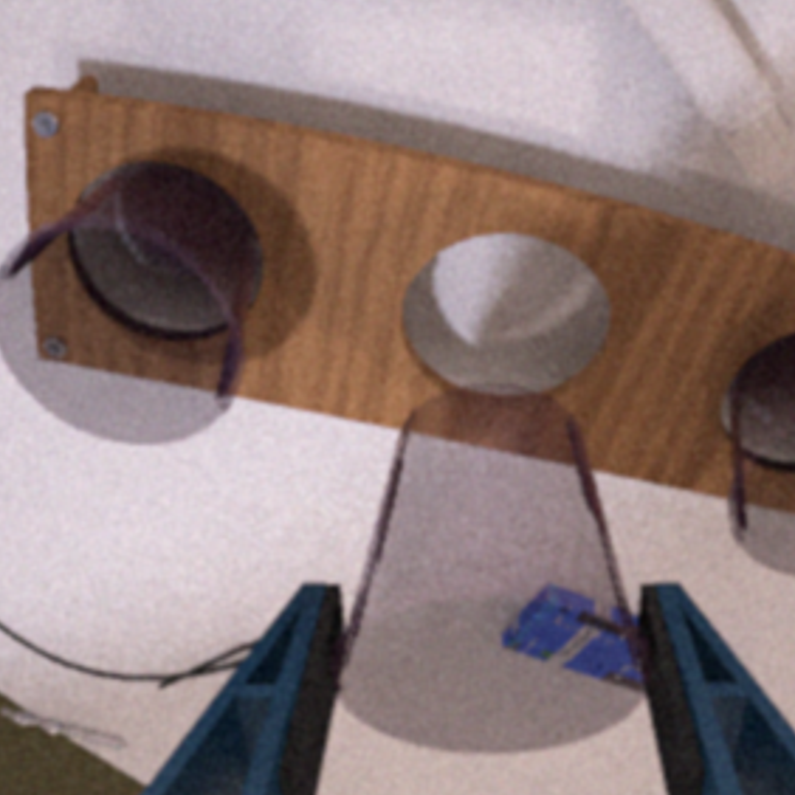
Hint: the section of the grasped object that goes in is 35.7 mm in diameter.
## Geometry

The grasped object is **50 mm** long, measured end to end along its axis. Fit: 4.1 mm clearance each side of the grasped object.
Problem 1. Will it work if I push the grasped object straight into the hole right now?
No. Swing the grasped object's tail end 3.4 degrees nearer to the camera, pivoting on its leading end. Shift the grasped object 9.3 mm nearer to the camera. Then slide it straight in.
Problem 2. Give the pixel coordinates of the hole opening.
(505, 326)
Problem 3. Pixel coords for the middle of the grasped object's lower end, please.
(490, 452)
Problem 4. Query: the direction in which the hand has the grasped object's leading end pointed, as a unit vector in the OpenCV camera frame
[-0.01, -0.75, 0.66]
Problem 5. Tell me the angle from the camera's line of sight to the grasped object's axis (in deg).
46.2
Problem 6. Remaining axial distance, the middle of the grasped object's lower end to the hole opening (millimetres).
28.5 mm
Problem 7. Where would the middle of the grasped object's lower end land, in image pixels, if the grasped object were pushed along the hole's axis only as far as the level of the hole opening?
(495, 362)
